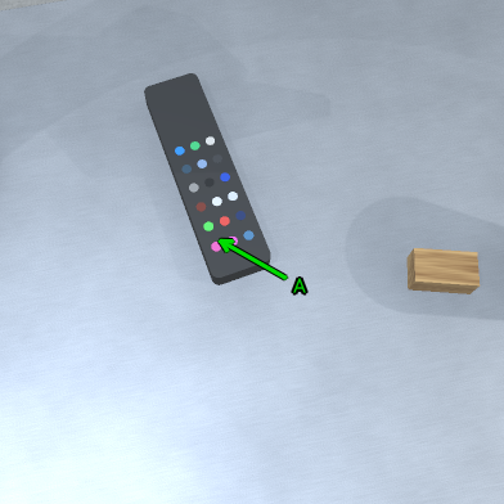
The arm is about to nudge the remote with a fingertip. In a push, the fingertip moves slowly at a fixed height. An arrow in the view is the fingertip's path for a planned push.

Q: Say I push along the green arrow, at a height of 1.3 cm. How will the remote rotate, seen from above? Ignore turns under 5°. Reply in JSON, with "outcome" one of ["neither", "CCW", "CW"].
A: {"outcome": "CW"}
